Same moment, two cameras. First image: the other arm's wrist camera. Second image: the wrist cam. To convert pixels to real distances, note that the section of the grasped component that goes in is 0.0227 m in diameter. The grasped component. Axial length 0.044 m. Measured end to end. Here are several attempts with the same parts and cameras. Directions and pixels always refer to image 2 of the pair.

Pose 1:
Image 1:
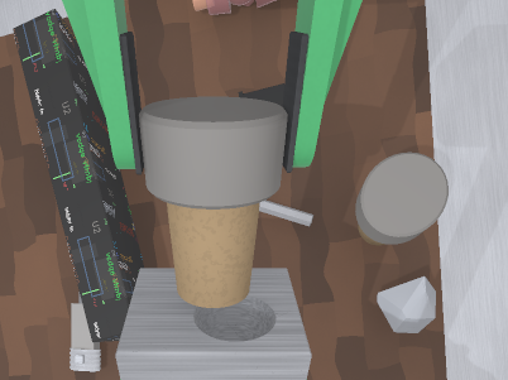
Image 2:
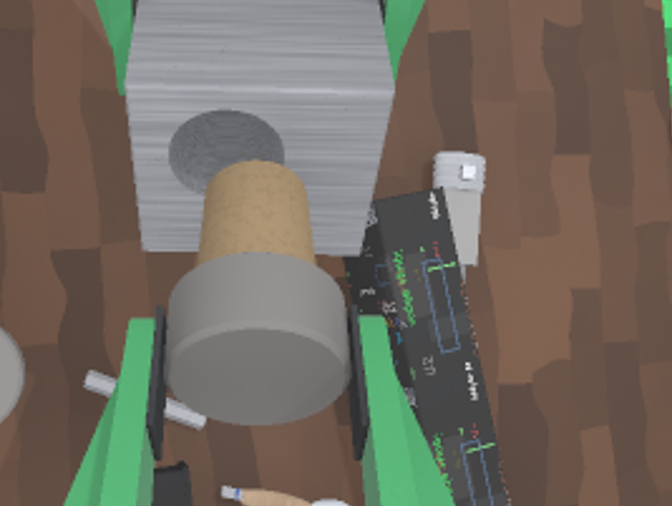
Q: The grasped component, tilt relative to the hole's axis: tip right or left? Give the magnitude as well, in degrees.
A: 0 degrees
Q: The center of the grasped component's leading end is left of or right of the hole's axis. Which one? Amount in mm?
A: 6.0 mm right
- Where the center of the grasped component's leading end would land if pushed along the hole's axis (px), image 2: [255, 180]

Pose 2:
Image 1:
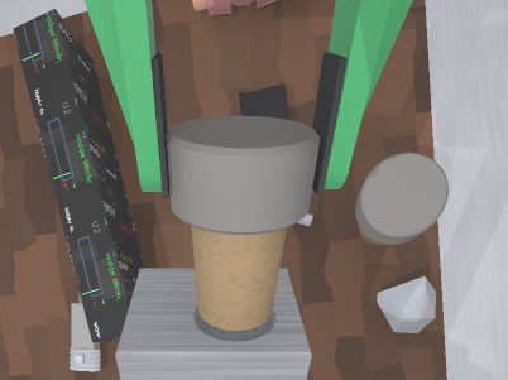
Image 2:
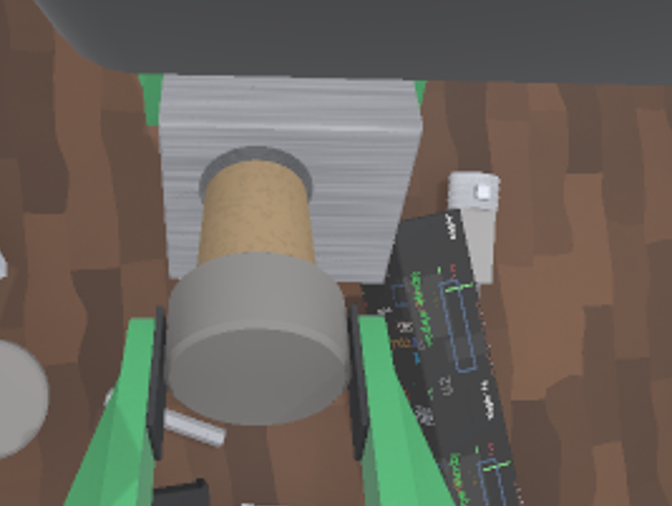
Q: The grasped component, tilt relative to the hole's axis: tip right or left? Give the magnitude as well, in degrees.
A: 0 degrees
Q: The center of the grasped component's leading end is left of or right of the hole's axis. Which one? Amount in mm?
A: 0.0 mm
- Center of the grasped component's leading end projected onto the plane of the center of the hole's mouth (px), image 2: [255, 190]

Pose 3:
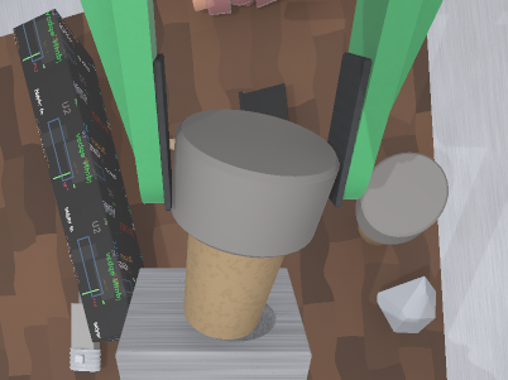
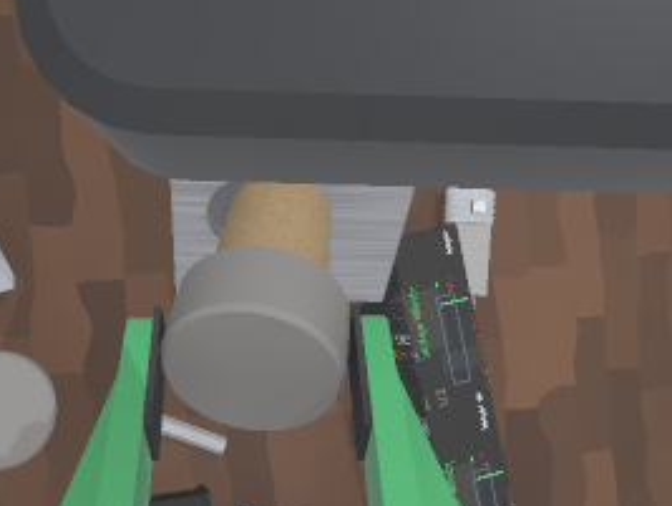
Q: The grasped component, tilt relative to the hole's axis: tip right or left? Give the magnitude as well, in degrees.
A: 8 degrees right
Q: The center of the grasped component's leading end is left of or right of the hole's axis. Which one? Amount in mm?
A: 4.1 mm right
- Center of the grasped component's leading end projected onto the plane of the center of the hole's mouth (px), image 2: [280, 204]

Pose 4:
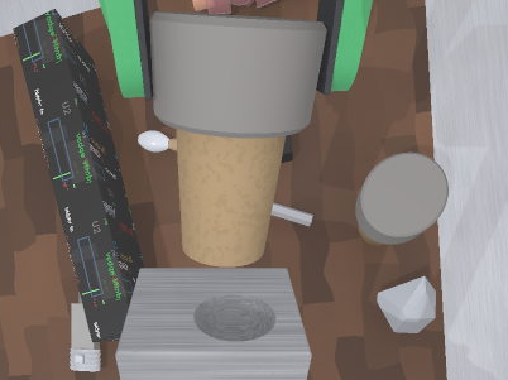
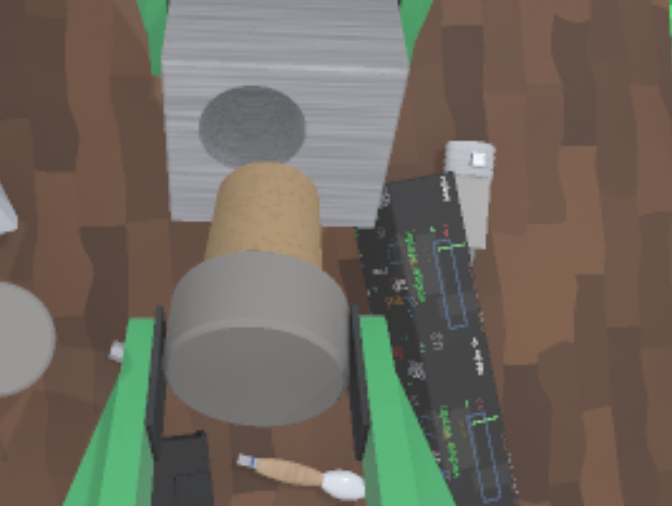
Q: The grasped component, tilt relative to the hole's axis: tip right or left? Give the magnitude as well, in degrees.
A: 3 degrees right
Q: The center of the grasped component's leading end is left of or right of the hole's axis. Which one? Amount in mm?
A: 3.5 mm right
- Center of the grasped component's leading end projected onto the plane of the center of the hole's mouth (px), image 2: [268, 137]
